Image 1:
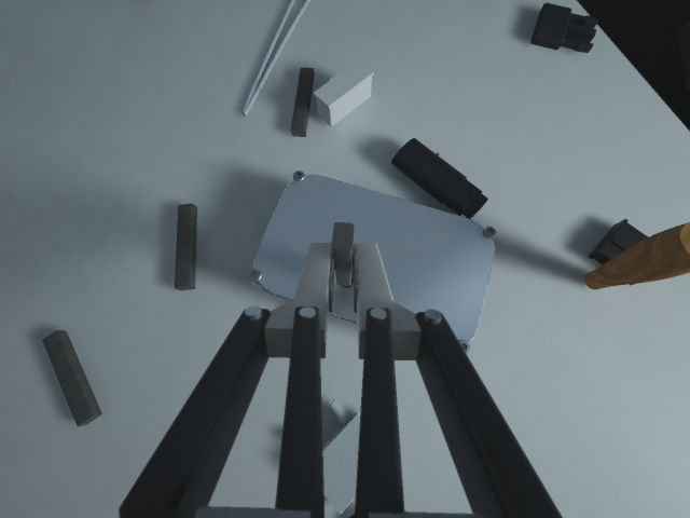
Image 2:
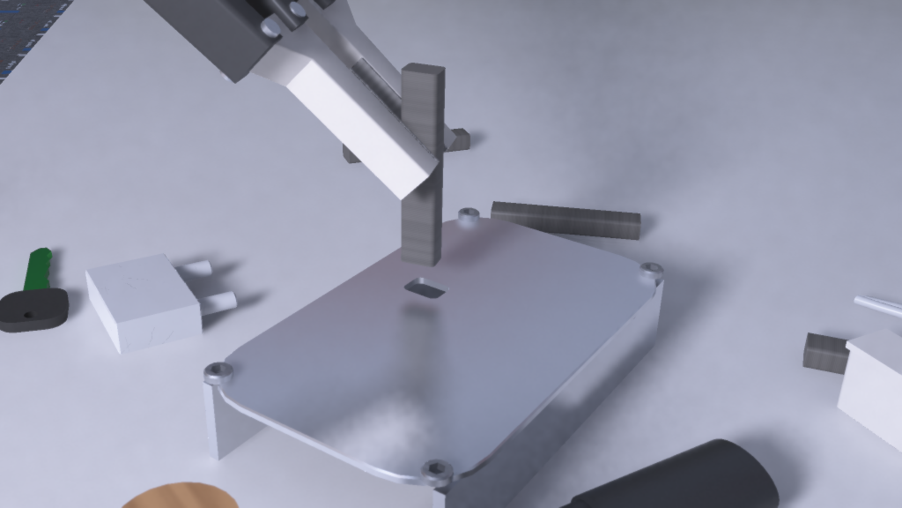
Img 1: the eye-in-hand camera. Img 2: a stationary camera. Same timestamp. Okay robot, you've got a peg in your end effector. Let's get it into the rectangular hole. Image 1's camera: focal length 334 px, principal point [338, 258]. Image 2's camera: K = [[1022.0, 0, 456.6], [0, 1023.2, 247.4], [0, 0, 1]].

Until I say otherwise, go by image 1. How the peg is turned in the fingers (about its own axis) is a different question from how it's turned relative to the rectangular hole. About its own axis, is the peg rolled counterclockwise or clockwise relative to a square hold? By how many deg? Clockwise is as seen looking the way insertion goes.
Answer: 4 degrees clockwise
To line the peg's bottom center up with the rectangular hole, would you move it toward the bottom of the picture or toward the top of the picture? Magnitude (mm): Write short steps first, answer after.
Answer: Bottom at [344, 275], rectangular hole at [346, 276]
Gap along the axis ≈ 8.4 mm
Pushed straight in, it lands at [345, 280]
Its miss has a component of 3.6 px toward the bottom of the picture
Scale that way ≈ 1.86 px/mm
Offset = 3.6 / 1.86 = 1.9 mm
=> 1.9 mm up
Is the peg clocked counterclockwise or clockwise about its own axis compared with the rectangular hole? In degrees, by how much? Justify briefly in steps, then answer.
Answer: Across its bottom, its midline runs from [337, 275] to [351, 276]
Matched to the rectangular hole, that would run from [338, 273] to [351, 278]
So it's rolled about 14° counterclockwise
=> 14 degrees counterclockwise
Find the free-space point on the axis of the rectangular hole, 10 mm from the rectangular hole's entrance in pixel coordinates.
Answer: [346, 271]
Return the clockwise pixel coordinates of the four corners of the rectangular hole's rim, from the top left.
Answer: [342, 264], [357, 269], [350, 289], [335, 283]
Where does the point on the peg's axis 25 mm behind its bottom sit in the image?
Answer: [344, 260]
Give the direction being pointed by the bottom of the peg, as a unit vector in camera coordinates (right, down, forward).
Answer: [0.03, 0.30, 0.95]
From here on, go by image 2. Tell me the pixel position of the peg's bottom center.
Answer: [421, 258]
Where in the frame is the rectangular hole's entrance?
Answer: [426, 287]
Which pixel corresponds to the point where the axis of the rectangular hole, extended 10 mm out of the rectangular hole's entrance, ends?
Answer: [427, 255]
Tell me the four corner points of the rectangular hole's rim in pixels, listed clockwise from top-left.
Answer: [401, 288], [418, 276], [452, 287], [434, 300]
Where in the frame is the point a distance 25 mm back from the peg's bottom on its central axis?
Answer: [422, 175]
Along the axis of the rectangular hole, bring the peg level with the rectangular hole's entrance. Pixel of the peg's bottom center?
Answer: [420, 285]
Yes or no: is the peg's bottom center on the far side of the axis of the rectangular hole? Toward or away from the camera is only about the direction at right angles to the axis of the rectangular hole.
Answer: Yes
